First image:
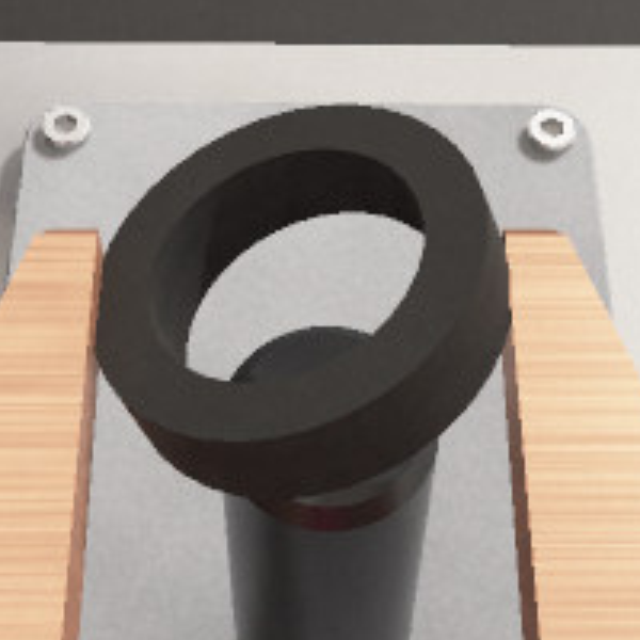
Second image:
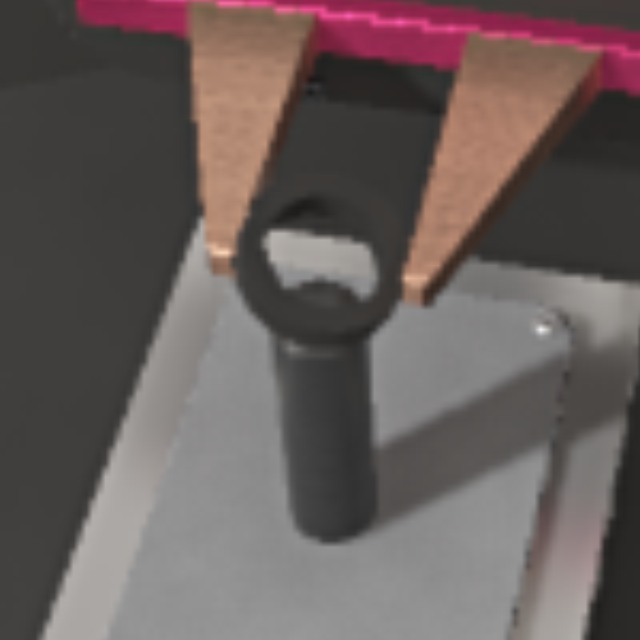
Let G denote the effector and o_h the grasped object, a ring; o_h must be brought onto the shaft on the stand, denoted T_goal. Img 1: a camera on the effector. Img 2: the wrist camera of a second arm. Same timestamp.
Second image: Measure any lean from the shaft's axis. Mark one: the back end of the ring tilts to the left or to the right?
right
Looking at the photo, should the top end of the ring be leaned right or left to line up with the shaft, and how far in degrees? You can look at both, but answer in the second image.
Left, 16°
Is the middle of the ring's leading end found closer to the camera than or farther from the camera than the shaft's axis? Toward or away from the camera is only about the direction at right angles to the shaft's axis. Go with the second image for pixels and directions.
closer
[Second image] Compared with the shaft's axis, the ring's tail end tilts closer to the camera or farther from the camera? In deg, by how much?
15 degrees closer
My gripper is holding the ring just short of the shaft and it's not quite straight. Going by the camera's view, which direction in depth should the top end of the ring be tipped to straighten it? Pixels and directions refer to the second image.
Away from the camera
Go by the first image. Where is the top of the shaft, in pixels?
(328, 417)
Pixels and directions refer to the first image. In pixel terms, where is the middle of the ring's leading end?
(317, 322)
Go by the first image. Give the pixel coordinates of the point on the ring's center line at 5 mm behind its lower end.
(294, 278)
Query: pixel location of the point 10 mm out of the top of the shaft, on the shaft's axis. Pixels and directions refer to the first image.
(330, 354)
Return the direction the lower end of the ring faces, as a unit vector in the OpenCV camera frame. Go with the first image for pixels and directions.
[0.33, 0.69, 0.64]
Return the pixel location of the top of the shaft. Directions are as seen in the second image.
(317, 313)
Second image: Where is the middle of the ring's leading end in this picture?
(317, 269)
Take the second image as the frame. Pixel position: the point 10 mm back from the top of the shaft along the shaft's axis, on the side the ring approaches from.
(314, 274)
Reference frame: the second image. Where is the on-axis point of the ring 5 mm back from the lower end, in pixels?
(324, 255)
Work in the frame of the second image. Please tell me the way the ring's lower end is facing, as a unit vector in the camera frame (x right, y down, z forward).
[-0.20, 0.42, 0.89]
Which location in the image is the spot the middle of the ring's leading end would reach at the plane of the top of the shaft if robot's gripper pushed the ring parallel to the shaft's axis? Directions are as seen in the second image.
(321, 319)
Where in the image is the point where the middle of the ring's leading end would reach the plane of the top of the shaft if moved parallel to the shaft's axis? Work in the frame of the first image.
(316, 404)
